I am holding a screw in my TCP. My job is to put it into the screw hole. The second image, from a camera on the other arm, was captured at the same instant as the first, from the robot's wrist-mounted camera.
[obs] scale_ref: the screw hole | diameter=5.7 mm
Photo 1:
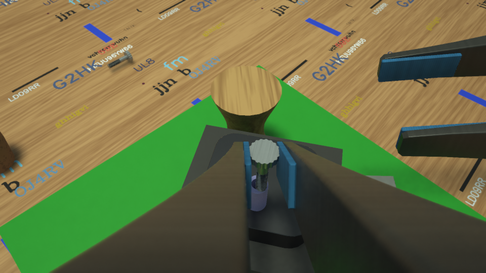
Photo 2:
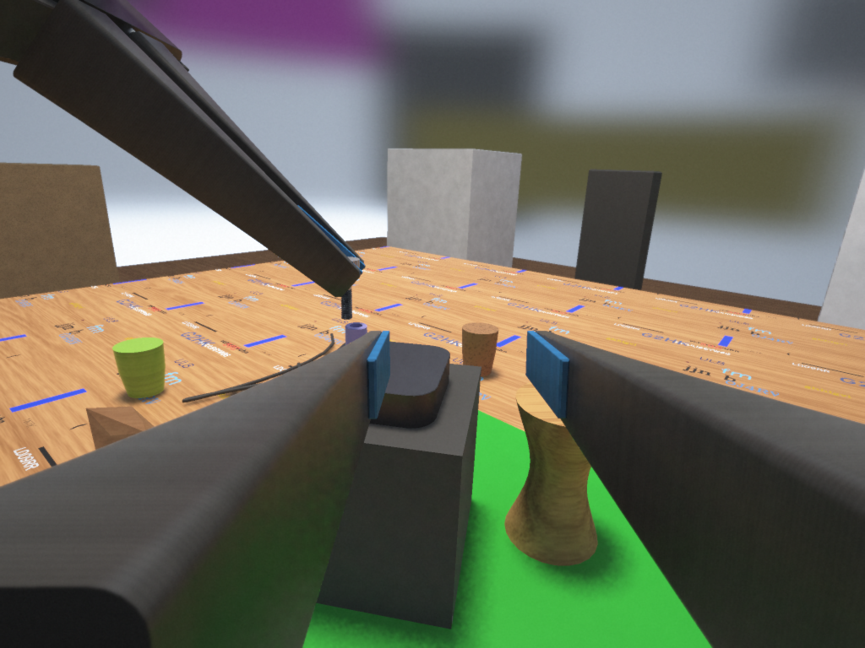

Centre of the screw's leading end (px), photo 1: x=261, y=187
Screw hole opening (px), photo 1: x=257, y=183
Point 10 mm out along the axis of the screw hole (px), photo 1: x=258, y=171
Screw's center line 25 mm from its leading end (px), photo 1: x=264, y=153
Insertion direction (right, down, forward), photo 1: [0.00, 0.63, 0.78]
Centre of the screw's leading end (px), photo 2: x=346, y=318
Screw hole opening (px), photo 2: x=356, y=325
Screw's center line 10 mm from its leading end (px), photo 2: x=346, y=296
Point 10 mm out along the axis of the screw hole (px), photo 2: x=355, y=303
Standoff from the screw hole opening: 4 mm
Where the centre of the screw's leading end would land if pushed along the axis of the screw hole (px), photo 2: x=347, y=326
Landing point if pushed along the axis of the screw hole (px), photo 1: x=260, y=191

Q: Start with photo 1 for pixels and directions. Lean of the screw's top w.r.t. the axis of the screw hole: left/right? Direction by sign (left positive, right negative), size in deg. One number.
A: 0

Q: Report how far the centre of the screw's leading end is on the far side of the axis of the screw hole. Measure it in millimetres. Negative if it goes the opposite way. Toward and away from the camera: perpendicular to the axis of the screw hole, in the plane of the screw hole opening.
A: -4
